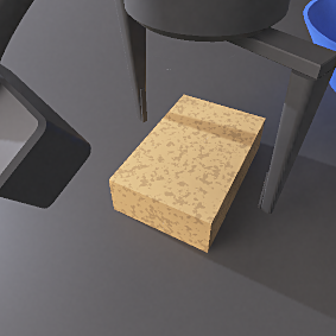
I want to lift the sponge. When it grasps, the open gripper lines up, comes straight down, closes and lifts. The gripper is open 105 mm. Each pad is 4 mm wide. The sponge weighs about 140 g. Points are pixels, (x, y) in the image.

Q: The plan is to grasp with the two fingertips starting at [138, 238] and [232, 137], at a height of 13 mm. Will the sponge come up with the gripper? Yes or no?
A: No
